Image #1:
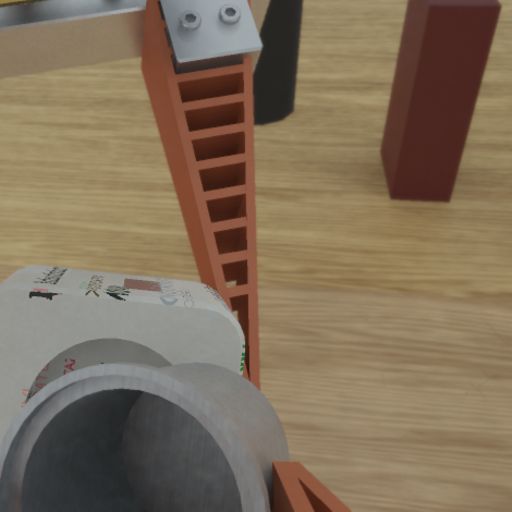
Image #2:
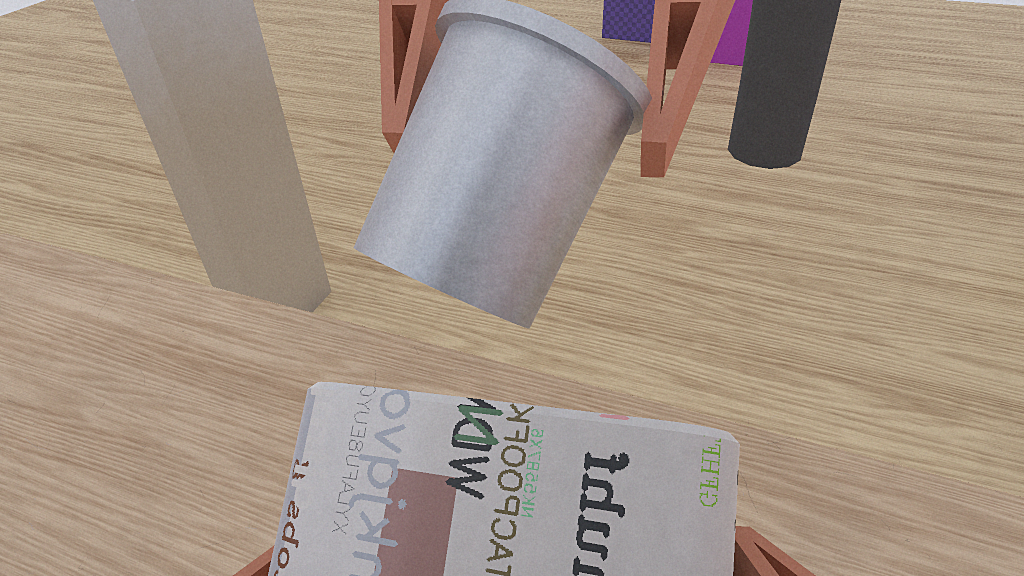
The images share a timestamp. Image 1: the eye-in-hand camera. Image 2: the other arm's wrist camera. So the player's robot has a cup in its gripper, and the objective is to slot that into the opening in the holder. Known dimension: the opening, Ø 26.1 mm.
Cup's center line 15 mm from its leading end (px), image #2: x=495, y=174
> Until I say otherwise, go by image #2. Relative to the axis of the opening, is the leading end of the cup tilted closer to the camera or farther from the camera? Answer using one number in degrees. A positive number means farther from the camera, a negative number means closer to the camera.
14
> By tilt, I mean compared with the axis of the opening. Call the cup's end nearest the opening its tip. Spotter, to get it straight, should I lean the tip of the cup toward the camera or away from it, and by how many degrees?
Toward the camera, 14°
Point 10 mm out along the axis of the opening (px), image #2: x=541, y=331
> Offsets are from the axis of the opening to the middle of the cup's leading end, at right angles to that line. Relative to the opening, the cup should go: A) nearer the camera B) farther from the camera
A
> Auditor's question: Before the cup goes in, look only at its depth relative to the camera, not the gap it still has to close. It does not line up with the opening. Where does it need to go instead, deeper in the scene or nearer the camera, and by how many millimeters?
Nearer the camera, 2 mm
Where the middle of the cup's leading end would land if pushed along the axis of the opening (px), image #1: x=192, y=416
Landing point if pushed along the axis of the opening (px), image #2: x=423, y=404
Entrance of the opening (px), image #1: x=109, y=425
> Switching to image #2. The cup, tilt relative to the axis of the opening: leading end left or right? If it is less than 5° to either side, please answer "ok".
Left
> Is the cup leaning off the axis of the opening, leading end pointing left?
Yes
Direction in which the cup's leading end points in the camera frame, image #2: [-0.42, 0.91, -0.01]
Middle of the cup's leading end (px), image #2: x=442, y=288
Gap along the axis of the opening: 14 mm
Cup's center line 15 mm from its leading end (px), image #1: x=165, y=479
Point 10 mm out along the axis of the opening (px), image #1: x=106, y=450
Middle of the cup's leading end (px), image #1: x=199, y=452
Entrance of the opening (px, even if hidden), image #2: x=530, y=418
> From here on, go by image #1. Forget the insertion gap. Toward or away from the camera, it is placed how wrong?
Too much toward the camera
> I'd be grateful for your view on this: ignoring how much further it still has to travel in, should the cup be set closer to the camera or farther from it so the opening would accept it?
farther
